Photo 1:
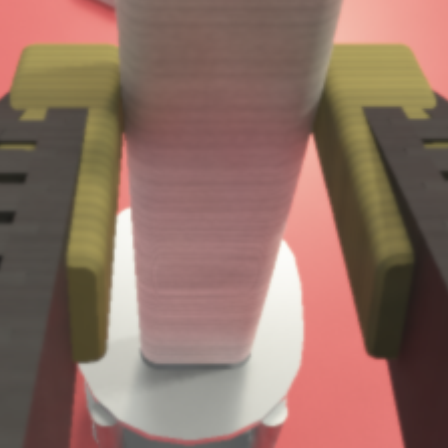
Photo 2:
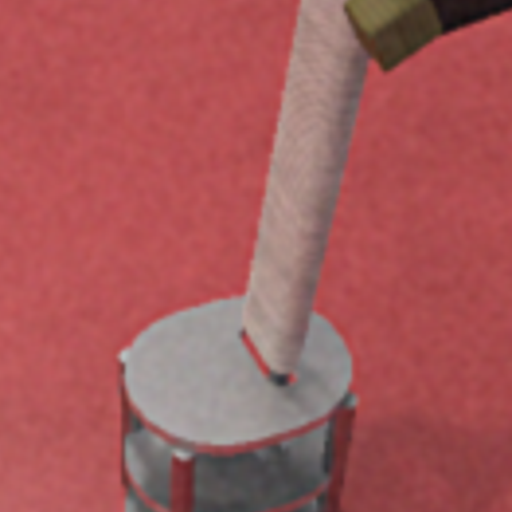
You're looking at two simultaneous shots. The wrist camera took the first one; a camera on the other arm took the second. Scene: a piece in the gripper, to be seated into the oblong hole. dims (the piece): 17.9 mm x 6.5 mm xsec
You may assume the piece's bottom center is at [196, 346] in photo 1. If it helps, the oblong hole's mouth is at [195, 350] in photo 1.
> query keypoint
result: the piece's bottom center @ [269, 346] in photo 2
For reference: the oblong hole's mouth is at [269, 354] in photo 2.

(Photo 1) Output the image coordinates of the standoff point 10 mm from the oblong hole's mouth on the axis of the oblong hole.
[197, 327]
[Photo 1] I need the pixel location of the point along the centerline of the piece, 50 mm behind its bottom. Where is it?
[208, 225]
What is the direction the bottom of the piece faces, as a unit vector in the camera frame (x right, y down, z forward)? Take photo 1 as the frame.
[0.03, 0.56, 0.83]
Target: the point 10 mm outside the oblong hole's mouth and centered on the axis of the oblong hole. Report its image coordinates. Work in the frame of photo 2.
[272, 316]
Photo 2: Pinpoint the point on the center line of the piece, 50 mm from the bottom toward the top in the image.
[315, 126]
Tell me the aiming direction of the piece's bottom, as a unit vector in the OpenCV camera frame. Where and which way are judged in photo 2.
[-0.06, 0.63, 0.78]
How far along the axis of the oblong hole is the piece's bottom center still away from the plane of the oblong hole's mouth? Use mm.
2.0 mm
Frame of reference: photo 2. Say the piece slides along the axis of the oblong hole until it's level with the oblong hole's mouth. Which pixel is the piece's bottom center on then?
[268, 353]
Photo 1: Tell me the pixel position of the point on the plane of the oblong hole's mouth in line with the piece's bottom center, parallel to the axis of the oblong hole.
[195, 350]
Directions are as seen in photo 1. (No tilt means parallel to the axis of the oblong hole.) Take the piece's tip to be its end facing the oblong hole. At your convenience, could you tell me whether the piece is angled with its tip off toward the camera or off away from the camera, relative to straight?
Away
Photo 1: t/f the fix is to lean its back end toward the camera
false
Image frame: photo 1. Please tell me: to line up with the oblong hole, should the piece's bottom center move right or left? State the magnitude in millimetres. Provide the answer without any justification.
0.0 mm
